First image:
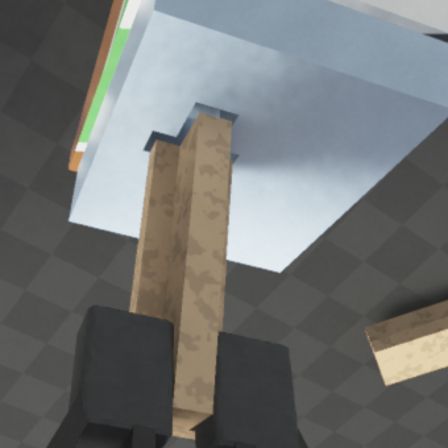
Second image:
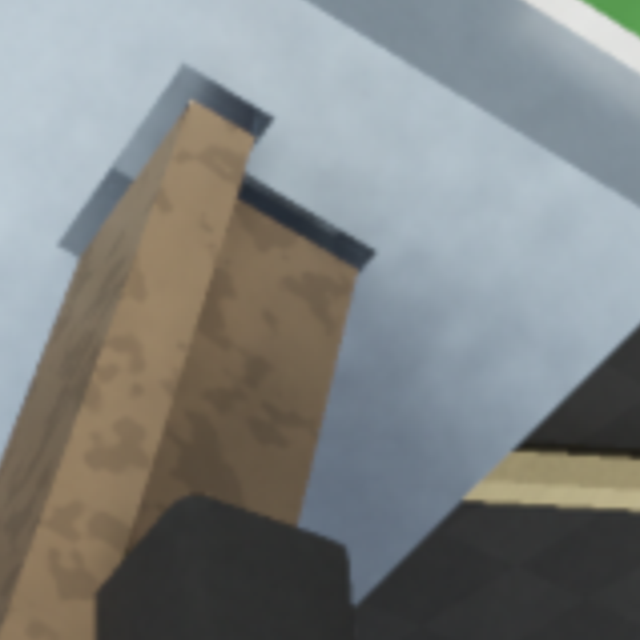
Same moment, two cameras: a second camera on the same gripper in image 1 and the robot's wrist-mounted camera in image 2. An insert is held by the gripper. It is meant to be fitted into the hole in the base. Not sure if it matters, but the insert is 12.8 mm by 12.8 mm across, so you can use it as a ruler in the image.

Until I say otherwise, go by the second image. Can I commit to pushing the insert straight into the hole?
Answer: Yes. It's lined up and straight, so slide it straight in.
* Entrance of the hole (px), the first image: [200, 136]
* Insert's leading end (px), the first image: [200, 141]
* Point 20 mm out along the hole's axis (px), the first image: [190, 249]
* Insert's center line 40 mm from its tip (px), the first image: [178, 391]
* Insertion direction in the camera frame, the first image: [0.08, -0.90, 0.43]
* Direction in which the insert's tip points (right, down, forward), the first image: [0.08, -0.90, 0.43]
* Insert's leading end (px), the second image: [234, 241]
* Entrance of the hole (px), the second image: [231, 225]
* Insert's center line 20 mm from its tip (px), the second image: [158, 485]
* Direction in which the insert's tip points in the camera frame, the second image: [0.22, -0.68, 0.70]
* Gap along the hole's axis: 1.2 mm
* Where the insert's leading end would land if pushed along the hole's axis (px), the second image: [238, 229]
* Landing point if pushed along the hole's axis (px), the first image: [201, 135]
